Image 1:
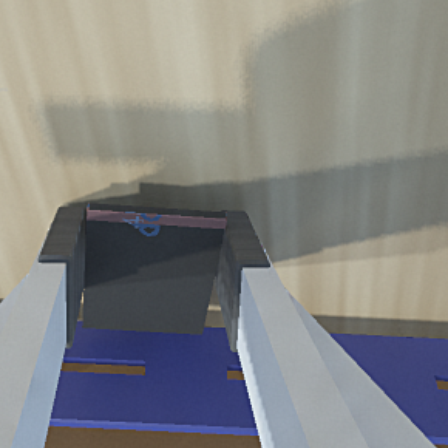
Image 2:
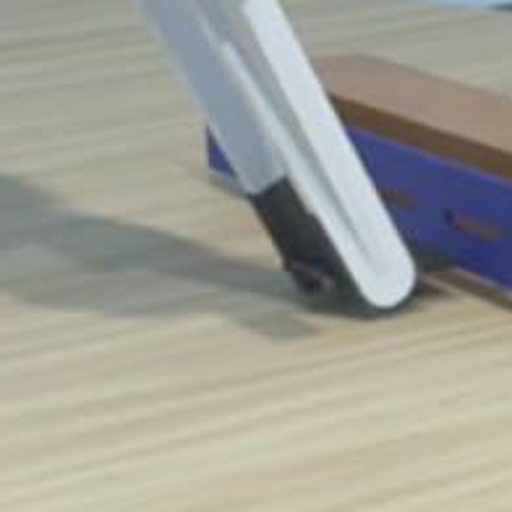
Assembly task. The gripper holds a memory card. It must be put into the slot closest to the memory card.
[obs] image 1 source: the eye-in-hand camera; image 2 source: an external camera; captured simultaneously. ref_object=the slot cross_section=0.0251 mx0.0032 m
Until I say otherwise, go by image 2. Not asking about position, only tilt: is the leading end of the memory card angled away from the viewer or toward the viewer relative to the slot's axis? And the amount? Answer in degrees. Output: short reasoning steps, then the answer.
Leading end at (438, 253)
30 mm back along its center line: (311, 273)
If it were straight, that would be at (313, 272)
The difference has a component of 2.4 px away from the viewer
At about 1.84 px/mm, that's 2.4 / 1.84 = 1.3 mm
Its back end leans asin(1.3 / 30) = 2° that way, so its leading end points toward the viewer
So: toward, 2°
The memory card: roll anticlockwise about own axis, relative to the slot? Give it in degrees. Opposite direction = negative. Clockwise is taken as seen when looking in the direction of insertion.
+1
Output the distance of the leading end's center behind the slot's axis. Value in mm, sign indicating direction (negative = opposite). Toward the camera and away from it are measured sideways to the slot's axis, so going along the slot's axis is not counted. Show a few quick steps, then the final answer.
Image 2: leading end at (438, 253), slot at (470, 226)
Image 1: leading end at (142, 327), slot at (80, 364)
Let g be the gap along the axis, d the offset away from image 2's camera, and s the offset downward in image 2
s ≈ 4.8 mm
In image 2 it looks 7.8 mm out along the axis: 0.9 g + 0.44 d = 7.8
In image 1 it looks 12.6 mm across the axis (right is positive): 0.99 d - 0.12 s = 12.6
Solving: g = 2.2 mm, d = 13.3 mm
So: +13.3
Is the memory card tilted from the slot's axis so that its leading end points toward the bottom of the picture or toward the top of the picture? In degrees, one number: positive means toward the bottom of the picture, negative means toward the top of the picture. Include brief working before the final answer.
Leading end at (438, 253)
30 mm back along its center line: (311, 273)
If it were straight, that would be at (313, 272)
The difference has a component of 0.5 px toward the bottom of the picture
At about 4.65 px/mm, that's 0.5 / 4.65 = 0.1 mm
Its back end leans asin(0.1 / 30) = 0° that way
So: 0
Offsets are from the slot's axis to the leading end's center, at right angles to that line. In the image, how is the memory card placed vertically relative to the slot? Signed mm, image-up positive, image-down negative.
-4.8 mm
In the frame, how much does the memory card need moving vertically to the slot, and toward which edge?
4.8 mm, toward the top edge
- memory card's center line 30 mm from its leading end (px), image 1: (156, 219)
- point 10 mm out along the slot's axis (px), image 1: (79, 333)
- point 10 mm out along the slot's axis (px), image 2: (429, 232)
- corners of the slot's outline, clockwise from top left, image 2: (444, 209), (497, 228), (497, 243), (444, 223)
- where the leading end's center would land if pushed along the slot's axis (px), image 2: (447, 251)
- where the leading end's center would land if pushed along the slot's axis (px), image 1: (142, 334)
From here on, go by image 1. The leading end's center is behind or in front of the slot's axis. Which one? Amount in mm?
behind, 7.3 mm
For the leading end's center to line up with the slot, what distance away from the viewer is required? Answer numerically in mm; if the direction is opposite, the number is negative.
-7.3
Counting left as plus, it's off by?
-12.1 mm
